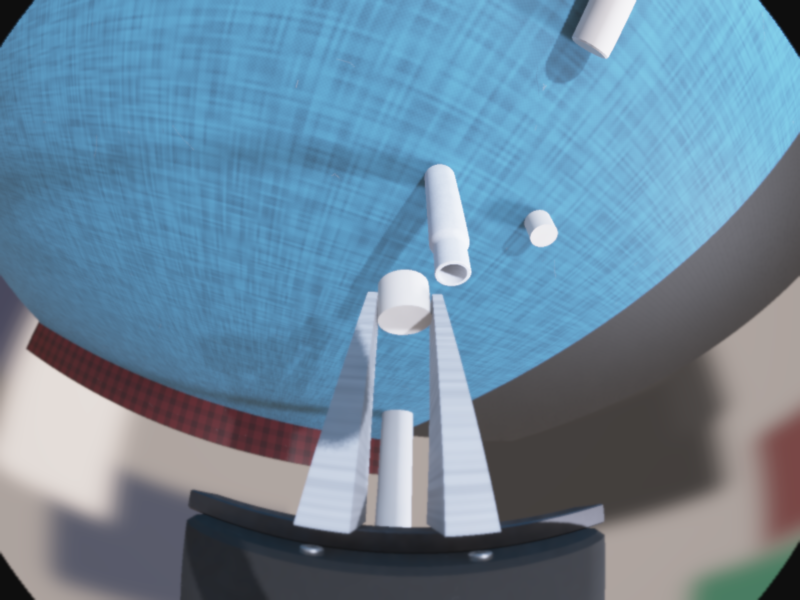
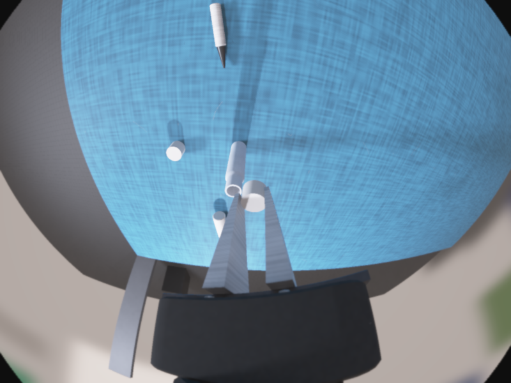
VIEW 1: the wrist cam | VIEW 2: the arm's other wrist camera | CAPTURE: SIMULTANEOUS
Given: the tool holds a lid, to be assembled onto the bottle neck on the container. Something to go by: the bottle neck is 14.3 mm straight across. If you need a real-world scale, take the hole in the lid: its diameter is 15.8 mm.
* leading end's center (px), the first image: [402, 286]
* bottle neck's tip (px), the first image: [452, 274]
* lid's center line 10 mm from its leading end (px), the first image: [404, 308]
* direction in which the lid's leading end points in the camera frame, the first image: [-0.04, -0.80, 0.60]
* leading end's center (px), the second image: [255, 189]
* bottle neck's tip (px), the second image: [233, 191]
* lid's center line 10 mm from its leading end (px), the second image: [254, 198]
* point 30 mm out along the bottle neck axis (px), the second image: [230, 218]
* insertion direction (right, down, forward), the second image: [0.00, -0.66, 0.75]
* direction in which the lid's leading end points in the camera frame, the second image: [0.08, -0.67, 0.74]
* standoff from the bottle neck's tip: 5.8 mm
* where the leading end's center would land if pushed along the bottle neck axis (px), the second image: [255, 184]
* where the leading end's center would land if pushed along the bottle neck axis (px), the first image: [403, 274]
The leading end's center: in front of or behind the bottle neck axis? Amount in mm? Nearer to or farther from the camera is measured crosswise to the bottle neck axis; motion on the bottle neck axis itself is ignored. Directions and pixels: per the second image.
8.4 mm in front
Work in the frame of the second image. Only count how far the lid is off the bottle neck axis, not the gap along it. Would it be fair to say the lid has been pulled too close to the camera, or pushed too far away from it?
pulled
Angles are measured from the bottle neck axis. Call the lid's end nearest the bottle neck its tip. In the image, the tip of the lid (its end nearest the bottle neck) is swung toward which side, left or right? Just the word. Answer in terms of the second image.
right
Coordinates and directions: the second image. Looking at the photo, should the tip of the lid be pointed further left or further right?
It should be pointed further left.
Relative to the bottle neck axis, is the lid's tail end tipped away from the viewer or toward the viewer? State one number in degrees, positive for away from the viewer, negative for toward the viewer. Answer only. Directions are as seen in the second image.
+1.1
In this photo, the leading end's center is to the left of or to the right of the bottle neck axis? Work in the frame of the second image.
right
